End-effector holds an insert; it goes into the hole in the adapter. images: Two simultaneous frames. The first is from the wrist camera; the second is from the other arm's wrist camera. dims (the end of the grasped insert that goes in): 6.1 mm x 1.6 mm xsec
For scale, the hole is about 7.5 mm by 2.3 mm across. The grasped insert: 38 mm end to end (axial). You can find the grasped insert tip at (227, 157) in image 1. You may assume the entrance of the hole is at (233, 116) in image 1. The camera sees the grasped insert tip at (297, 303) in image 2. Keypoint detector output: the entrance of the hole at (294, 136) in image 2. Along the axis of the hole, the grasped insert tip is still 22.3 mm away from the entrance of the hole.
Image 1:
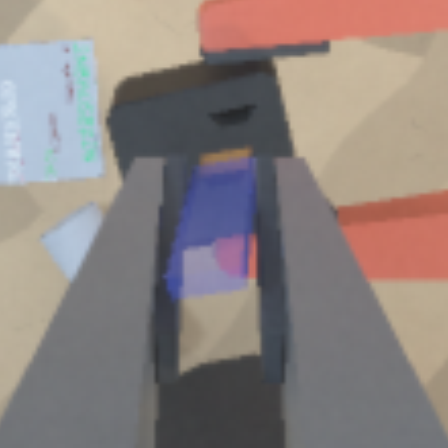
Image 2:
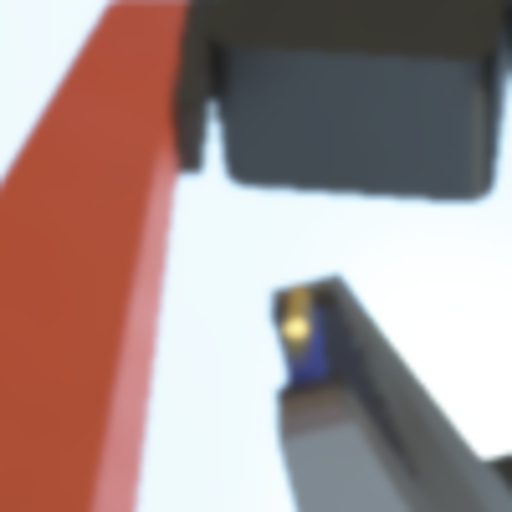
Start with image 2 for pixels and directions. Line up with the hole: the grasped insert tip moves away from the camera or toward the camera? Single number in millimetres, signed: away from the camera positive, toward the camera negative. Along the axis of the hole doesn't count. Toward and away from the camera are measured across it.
-1
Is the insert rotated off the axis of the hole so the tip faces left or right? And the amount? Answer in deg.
1 degree left
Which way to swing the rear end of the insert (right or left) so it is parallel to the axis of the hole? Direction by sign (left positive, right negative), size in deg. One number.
1
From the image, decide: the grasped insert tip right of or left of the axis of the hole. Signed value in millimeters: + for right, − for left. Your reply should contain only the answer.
-1
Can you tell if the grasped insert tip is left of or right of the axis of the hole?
left
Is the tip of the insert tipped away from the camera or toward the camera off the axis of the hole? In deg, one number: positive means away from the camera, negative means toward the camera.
-4
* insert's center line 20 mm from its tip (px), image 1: (217, 215)
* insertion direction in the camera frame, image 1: [-0.01, -0.13, 0.99]
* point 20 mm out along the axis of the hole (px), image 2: (308, 293)
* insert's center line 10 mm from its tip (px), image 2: (304, 366)
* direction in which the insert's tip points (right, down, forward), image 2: [-0.06, -0.74, -0.67]
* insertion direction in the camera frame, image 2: [-0.05, -0.78, -0.62]
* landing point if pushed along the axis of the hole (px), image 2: (281, 129)
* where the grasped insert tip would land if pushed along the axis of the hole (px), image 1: (225, 109)
